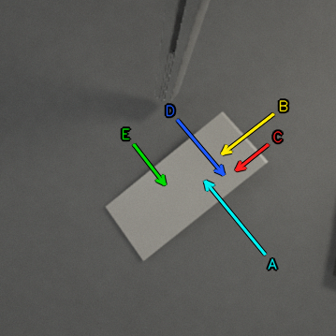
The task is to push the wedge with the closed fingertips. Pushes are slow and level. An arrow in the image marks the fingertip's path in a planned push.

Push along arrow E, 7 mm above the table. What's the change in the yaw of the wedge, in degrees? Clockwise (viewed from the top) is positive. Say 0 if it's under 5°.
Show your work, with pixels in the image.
The push goes from (134, 145) to (164, 184).
In the image, it goes mostly down.
The center of mass is at (198, 174).
The push's line passes left of the center of mass.
Pushing down, left of the center of mass, turns it counterclockwise.
Answer: -20
